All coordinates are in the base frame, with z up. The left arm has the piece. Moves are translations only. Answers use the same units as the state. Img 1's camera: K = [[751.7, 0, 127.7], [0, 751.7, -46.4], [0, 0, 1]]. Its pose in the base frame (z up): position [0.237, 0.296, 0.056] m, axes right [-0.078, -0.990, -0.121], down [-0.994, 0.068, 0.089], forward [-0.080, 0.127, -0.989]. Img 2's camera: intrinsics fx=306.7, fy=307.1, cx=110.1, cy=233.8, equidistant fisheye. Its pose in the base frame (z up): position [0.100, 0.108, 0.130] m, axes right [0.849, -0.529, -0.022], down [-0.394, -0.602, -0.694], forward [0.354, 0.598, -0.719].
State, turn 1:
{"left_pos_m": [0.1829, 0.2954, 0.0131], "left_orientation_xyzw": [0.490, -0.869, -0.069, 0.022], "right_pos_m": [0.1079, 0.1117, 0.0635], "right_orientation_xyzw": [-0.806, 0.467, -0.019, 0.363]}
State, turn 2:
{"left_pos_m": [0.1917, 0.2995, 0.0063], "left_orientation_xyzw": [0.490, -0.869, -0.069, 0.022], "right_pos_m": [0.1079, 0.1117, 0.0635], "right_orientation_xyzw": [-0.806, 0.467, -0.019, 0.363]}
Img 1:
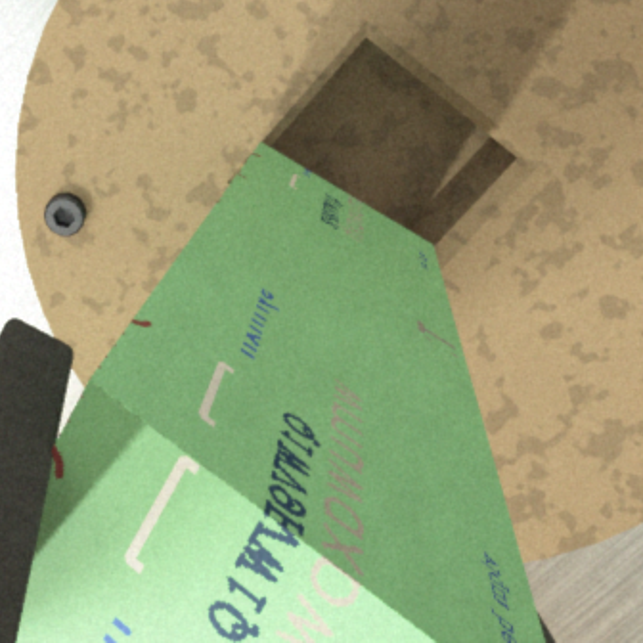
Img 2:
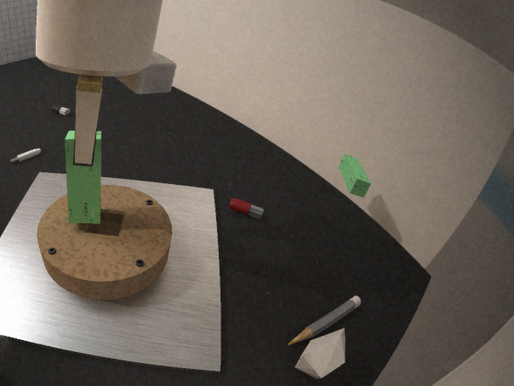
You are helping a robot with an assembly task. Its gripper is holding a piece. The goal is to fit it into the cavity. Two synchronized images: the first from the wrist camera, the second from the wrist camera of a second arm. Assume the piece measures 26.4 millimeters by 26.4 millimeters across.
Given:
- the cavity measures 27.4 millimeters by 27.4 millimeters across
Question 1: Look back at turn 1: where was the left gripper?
[0.1829, 0.2954, 0.0131]

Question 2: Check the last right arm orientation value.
[-0.806, 0.467, -0.019, 0.363]

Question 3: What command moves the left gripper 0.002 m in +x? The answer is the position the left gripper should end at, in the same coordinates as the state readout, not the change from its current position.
[0.1937, 0.2995, 0.0063]
